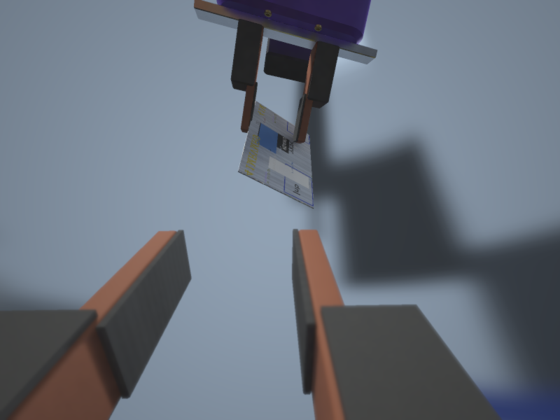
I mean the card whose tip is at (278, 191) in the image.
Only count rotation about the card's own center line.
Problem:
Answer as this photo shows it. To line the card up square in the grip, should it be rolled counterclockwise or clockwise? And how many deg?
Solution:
Counterclockwise, 21°
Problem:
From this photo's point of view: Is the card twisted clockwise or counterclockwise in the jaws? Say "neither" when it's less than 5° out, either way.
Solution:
Clockwise
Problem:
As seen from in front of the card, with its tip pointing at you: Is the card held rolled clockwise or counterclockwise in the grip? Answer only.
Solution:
Clockwise
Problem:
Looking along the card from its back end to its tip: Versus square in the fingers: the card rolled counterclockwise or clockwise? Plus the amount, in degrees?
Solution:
Counterclockwise, 21°
